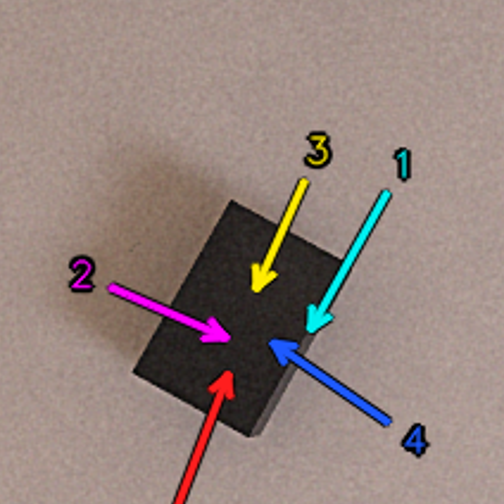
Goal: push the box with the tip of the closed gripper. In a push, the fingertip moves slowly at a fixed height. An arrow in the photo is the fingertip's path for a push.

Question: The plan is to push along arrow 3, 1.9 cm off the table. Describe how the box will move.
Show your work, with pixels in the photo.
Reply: The push goes from [304, 182] to [256, 287].
In the photo, it goes mostly down.
The center of mass is at [245, 319].
The push's line passes through the center of mass.
Pushing down, through the center of mass, slides it with almost no turn.
Answer: It slides along with almost no turn.
